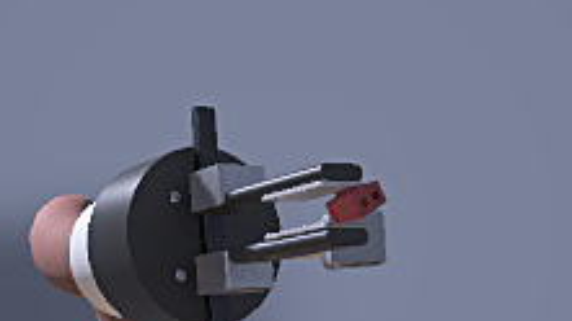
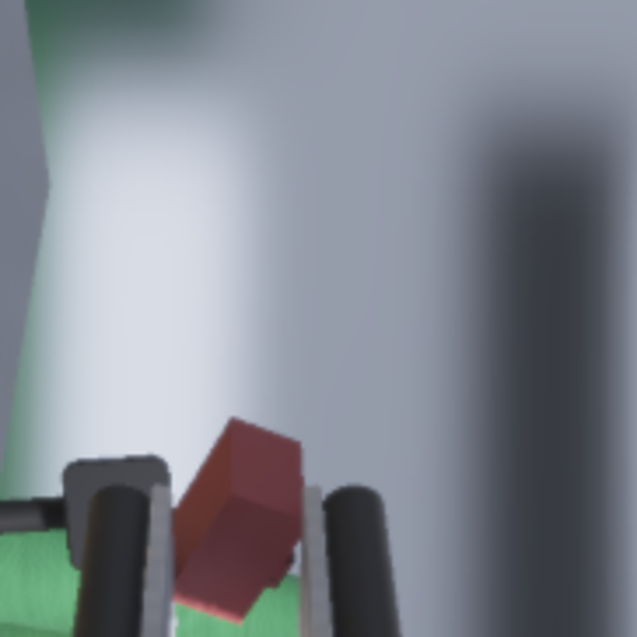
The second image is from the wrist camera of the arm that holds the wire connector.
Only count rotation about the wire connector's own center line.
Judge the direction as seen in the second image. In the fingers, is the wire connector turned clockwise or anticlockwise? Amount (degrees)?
Clockwise, 26°
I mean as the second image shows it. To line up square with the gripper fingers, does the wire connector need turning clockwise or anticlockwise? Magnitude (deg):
Anticlockwise, 26°
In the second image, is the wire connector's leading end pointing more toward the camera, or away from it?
Away
